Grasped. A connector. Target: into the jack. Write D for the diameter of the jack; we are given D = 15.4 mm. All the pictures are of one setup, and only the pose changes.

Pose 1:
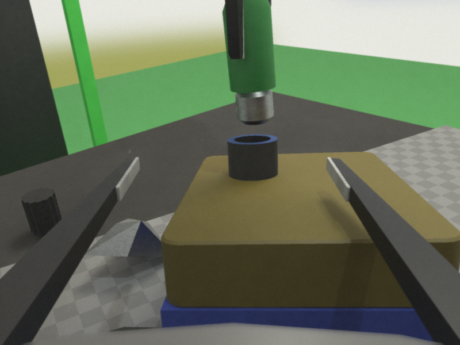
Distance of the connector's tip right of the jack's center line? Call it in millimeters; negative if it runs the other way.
+1.7
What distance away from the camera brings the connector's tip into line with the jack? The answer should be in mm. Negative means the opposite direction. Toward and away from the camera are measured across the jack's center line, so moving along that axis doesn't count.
-1.7
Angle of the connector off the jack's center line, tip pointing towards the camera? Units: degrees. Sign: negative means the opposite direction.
-7

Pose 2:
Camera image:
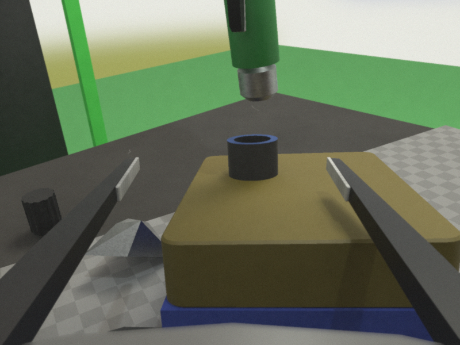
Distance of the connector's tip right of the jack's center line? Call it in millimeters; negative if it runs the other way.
+3.5
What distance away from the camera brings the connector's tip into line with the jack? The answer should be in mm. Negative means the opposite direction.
+1.4
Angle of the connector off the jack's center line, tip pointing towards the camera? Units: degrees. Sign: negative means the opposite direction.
-12

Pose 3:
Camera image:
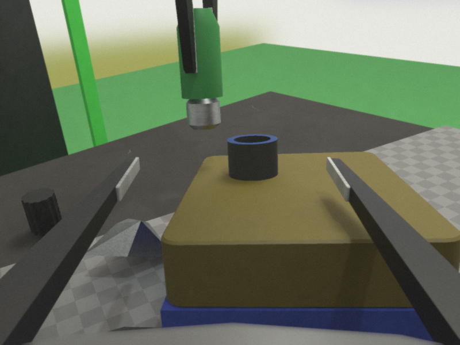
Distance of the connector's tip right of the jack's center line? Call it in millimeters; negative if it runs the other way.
-20.5
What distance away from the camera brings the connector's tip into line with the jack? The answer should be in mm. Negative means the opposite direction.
-18.2
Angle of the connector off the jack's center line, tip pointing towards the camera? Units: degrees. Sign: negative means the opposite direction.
0
